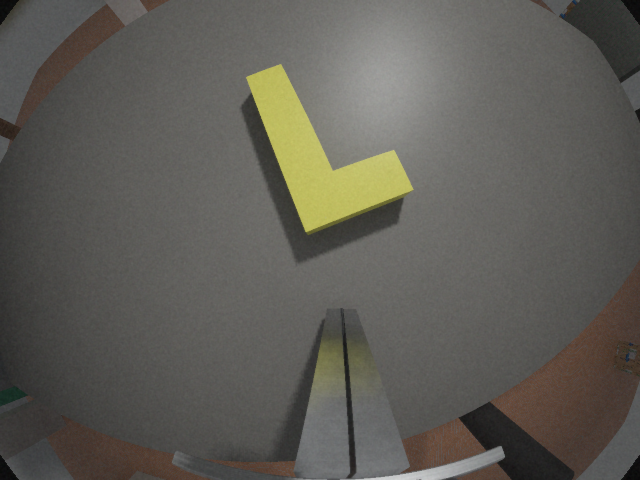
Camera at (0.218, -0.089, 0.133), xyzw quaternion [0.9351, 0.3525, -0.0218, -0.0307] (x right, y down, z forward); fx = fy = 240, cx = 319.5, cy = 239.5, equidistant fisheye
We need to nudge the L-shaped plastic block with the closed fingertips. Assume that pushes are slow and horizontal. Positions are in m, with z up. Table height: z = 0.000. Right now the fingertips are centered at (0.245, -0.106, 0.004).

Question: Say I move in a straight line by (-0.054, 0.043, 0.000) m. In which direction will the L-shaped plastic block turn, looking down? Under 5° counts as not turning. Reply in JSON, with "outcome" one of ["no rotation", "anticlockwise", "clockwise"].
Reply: {"outcome": "no rotation"}
